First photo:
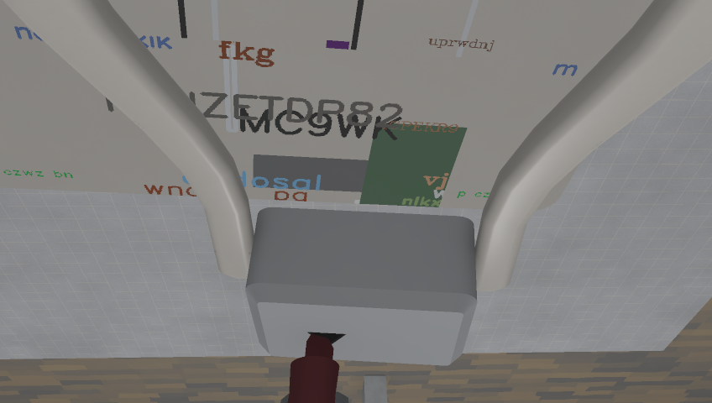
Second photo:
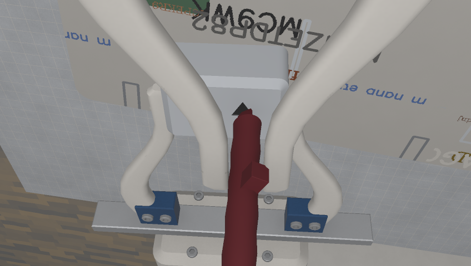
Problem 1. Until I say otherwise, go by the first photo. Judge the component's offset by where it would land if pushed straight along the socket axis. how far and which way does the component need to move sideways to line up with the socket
1.5 mm right
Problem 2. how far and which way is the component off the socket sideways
1.5 mm left
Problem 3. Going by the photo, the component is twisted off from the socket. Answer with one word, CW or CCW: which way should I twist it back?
CCW
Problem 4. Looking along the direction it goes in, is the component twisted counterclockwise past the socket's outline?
No.
